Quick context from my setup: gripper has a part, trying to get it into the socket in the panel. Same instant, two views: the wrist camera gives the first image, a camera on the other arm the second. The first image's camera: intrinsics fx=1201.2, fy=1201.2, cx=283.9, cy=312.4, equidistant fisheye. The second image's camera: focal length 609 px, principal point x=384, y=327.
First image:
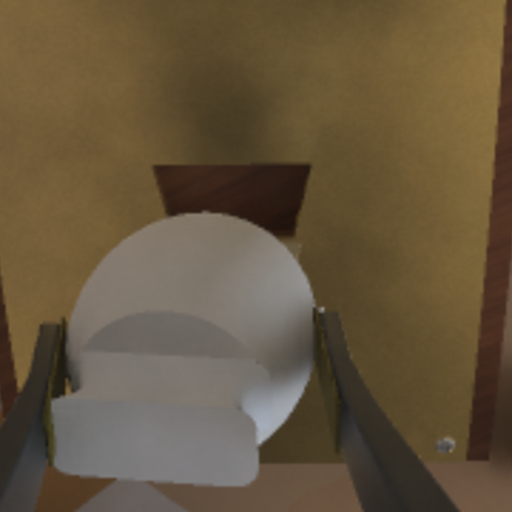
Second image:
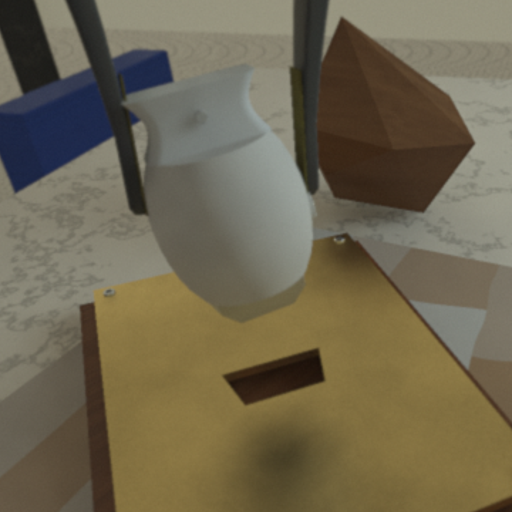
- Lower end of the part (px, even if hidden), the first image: x=223, y=266
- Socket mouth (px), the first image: x=232, y=201
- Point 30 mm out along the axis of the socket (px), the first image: x=226, y=277
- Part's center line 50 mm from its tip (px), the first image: x=164, y=405
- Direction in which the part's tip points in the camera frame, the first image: [0.12, -0.44, 0.89]
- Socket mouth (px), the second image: x=278, y=376
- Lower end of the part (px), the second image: x=263, y=305
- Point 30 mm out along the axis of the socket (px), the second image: x=264, y=295
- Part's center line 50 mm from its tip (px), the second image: x=202, y=127
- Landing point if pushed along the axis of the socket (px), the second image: x=276, y=376
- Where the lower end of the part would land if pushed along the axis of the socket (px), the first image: x=229, y=200

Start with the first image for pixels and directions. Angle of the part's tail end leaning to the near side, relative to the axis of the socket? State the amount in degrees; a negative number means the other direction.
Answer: 5

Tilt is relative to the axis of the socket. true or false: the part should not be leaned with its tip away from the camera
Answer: true

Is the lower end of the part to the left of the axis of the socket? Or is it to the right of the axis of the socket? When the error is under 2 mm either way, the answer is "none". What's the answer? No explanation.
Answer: none

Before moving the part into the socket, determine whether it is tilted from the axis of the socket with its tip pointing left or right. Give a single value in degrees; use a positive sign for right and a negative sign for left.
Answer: 8

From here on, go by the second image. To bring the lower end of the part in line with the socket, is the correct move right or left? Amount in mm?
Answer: Right, 0.7 mm
